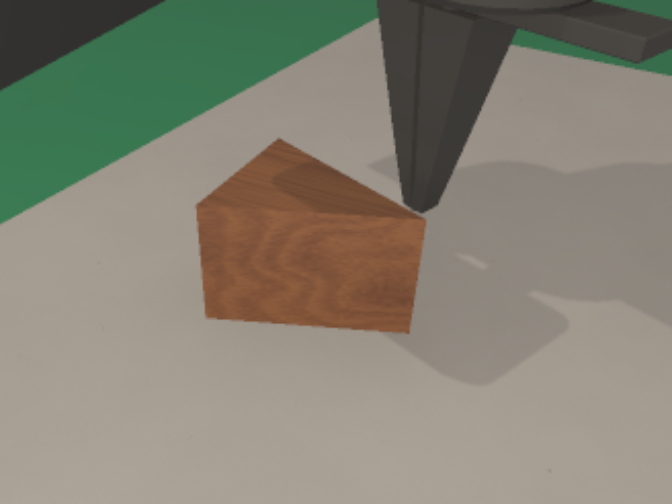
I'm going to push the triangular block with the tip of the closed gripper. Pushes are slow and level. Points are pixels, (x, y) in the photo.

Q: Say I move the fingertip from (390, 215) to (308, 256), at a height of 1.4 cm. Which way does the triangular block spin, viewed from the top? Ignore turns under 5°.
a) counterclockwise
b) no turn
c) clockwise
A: b
